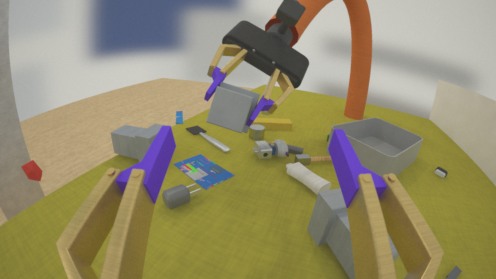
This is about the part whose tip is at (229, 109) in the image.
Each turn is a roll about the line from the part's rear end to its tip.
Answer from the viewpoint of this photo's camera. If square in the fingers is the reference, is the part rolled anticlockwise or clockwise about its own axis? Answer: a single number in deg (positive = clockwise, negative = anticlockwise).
-13
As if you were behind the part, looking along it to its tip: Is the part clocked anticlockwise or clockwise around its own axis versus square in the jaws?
clockwise
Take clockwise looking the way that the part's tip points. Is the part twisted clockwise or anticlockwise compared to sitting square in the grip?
clockwise
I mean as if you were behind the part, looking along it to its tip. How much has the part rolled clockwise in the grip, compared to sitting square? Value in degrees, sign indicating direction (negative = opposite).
+13
